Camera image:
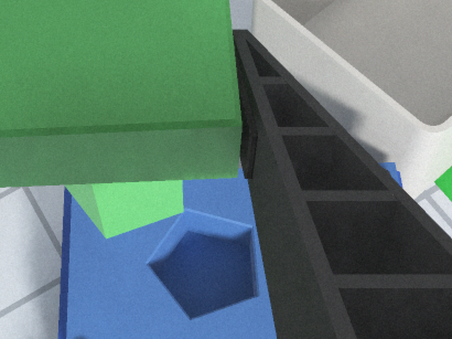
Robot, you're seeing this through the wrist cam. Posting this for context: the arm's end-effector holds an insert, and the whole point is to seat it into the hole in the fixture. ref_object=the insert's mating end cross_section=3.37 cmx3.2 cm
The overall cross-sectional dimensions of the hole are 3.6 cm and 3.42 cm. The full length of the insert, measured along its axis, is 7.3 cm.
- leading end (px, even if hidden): (127, 178)
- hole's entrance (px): (206, 261)
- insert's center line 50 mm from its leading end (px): (109, 78)
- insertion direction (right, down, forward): [0.12, 0.53, 0.84]
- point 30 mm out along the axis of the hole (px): (205, 226)
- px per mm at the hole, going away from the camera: 3.0
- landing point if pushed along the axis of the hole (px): (144, 257)
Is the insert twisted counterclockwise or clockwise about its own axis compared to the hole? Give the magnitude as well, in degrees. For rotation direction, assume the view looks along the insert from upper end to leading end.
counterclockwise, 1°
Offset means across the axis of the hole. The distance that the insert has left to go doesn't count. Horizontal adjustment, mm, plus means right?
20 mm
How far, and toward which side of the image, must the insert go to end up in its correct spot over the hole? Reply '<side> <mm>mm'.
right 20mm
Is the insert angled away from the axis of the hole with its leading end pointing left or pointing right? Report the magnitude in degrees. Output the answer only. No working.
left, 1°
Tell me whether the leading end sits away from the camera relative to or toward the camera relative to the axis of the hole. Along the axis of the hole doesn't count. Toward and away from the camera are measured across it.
away
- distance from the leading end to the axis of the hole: 20 mm
